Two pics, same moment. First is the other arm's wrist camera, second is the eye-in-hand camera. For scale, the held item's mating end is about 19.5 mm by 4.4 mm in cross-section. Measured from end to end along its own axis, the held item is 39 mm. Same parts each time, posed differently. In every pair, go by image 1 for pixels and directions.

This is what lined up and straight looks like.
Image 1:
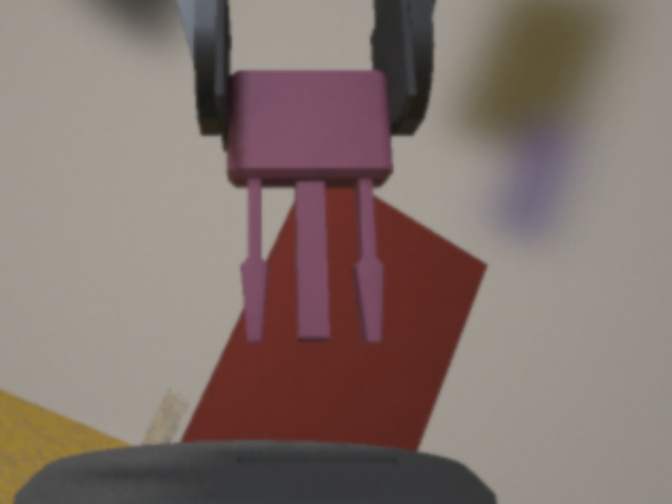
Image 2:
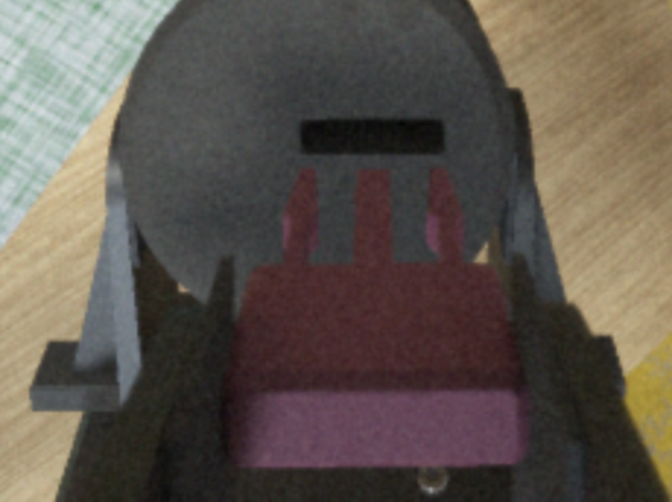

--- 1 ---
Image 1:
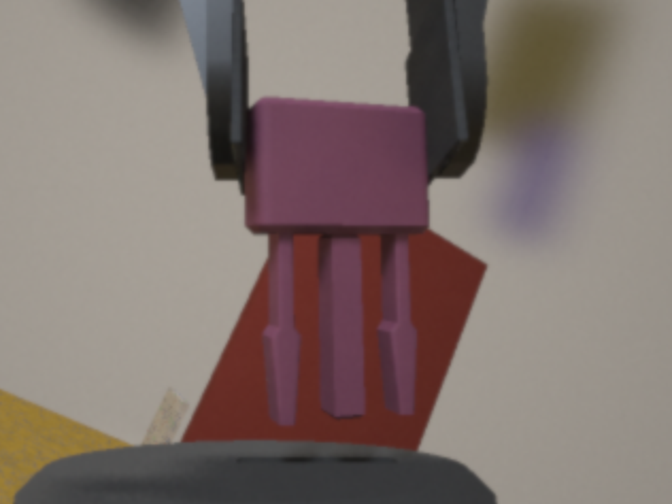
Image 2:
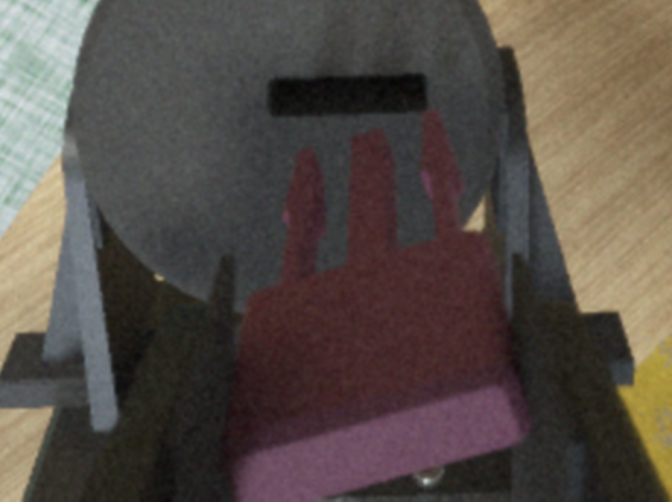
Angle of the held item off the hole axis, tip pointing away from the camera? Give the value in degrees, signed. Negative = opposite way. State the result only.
10
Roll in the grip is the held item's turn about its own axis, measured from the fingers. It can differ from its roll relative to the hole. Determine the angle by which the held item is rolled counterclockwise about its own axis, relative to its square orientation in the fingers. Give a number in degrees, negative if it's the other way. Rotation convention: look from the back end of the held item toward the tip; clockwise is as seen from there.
18
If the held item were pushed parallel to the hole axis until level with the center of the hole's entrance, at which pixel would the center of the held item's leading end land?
[344, 464]
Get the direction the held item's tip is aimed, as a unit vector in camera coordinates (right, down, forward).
[0.01, 0.99, -0.12]

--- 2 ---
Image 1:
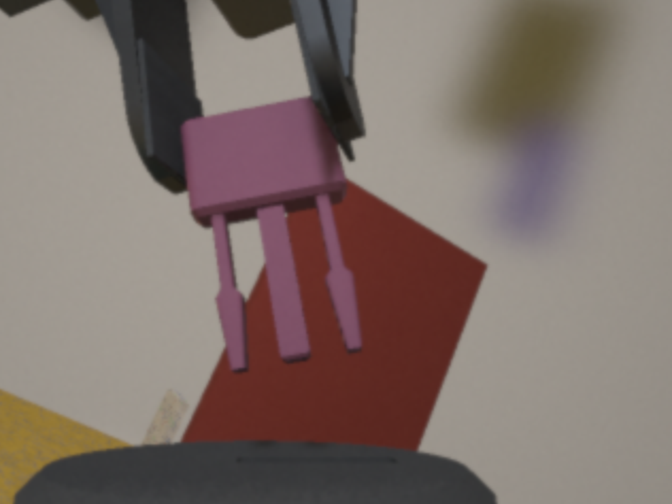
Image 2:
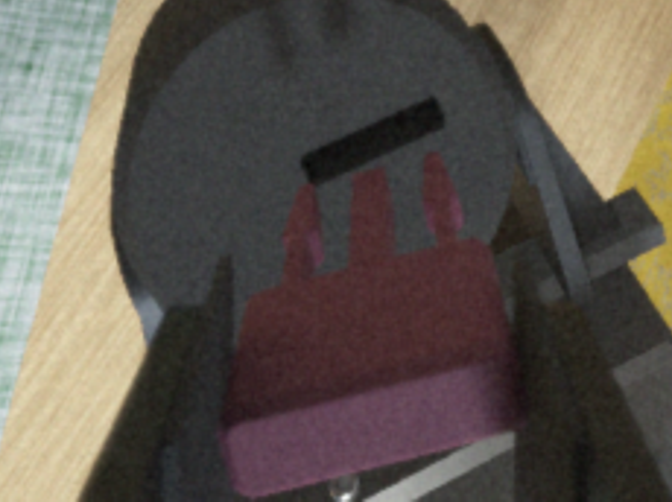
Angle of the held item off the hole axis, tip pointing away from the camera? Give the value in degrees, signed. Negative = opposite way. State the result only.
-7
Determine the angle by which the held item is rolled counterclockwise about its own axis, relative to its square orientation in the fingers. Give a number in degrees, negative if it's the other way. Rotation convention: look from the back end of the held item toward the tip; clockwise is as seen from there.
14
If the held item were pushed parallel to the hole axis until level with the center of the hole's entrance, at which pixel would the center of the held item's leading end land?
[298, 458]
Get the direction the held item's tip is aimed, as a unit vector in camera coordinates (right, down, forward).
[0.15, 0.90, -0.42]

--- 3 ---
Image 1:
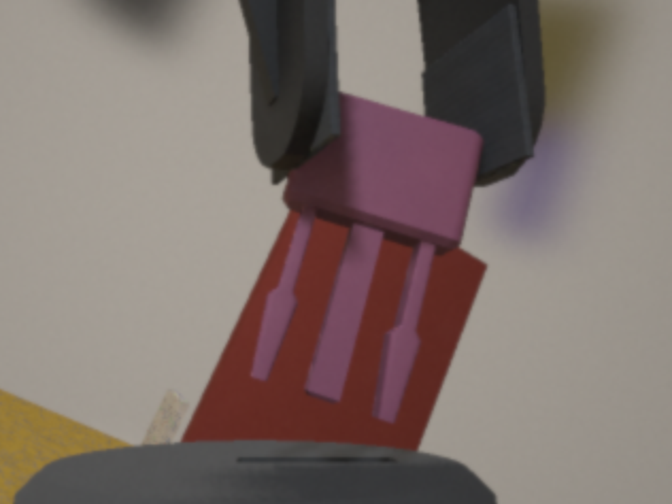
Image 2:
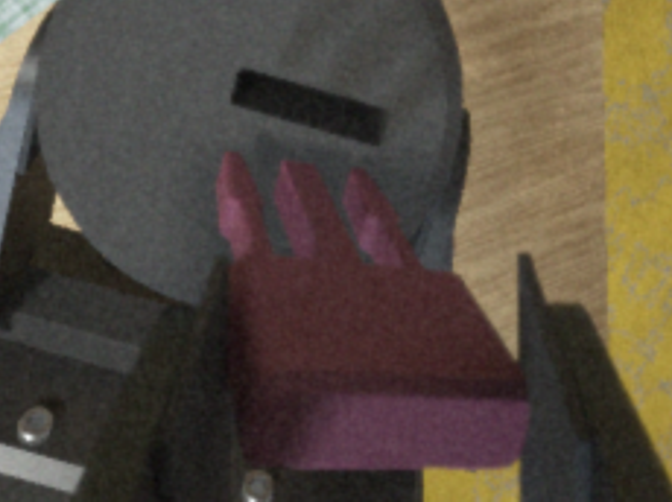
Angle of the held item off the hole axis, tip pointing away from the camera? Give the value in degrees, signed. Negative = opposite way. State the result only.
-2
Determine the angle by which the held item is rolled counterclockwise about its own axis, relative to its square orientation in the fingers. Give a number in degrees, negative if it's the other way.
-16
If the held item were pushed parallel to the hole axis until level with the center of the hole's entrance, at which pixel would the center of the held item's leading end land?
[322, 466]
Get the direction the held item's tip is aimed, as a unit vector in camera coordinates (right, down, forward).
[-0.30, 0.91, -0.28]
